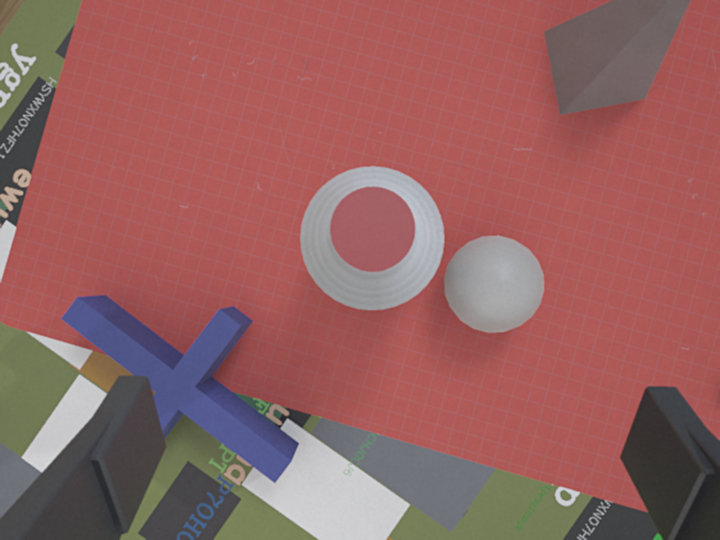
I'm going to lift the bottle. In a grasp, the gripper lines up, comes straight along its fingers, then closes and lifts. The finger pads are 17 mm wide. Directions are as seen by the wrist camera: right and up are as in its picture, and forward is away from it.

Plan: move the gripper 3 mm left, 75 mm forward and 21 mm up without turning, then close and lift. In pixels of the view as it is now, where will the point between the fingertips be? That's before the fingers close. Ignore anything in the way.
[370, 293]

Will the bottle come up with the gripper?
No.
